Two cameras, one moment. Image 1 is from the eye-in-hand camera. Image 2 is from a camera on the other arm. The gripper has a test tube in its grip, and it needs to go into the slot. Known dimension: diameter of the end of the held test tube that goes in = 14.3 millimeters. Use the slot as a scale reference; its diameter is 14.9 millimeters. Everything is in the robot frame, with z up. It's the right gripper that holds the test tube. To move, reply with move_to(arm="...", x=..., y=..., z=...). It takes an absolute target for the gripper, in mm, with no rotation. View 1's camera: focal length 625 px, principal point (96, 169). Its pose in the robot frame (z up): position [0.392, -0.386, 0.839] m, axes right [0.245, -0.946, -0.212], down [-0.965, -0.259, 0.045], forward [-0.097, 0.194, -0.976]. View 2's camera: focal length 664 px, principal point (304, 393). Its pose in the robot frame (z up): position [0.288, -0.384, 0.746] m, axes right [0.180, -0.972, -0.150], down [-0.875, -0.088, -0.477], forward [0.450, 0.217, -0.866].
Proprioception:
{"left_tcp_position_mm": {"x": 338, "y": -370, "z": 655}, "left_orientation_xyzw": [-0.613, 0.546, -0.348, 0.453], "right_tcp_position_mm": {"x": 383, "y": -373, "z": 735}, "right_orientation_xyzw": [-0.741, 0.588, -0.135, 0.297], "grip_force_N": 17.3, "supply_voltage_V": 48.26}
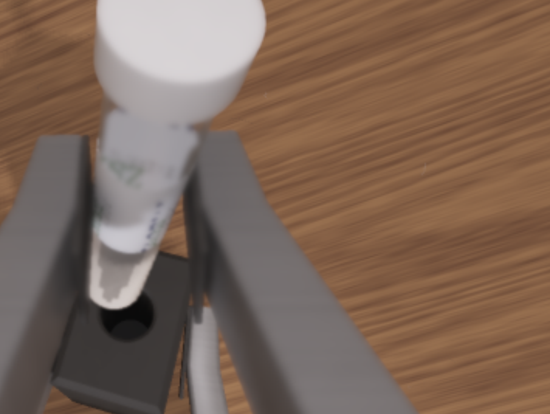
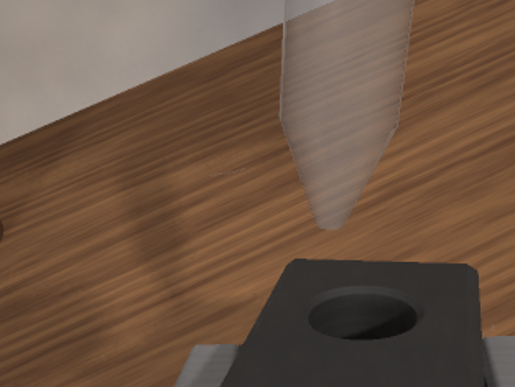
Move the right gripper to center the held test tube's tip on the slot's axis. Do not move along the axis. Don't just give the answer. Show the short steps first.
Now at {"x": 383, "y": -373, "z": 735}
Move by {"x": -1, "y": -5, "z": 0}
x: 383 - 1 = 382
y: -373 - 5 = -378
z: 735 + 0 = 735
=> move_to(arm="right", x=382, y=-378, z=735)
